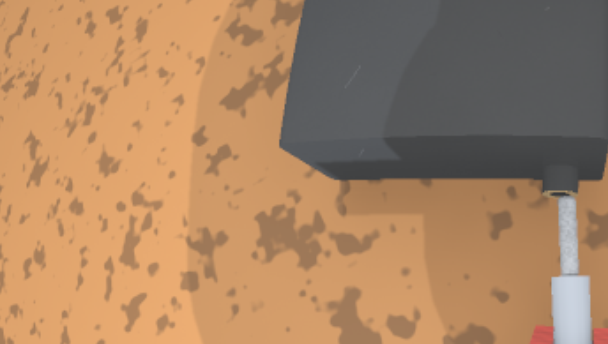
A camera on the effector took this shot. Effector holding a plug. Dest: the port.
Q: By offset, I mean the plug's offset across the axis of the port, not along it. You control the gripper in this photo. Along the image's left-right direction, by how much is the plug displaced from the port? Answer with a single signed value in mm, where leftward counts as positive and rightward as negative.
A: -1.5 mm
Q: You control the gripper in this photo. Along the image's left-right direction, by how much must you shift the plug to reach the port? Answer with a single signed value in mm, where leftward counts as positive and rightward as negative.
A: +1.5 mm
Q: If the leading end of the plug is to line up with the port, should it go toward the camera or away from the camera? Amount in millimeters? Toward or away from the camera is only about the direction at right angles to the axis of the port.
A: Toward, 1.3 mm
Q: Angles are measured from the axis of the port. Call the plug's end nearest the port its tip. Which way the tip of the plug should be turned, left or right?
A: It should be turned to the right.
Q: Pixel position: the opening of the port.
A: x=560, y=194
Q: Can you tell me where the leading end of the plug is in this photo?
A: x=566, y=197
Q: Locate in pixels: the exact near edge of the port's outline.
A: x=560, y=192
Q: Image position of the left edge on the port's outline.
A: x=549, y=194
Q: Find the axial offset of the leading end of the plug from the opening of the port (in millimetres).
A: 0.3 mm
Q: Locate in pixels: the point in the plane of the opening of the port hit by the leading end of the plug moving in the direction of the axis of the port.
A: x=566, y=195
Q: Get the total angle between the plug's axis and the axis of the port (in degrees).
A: 5 deg
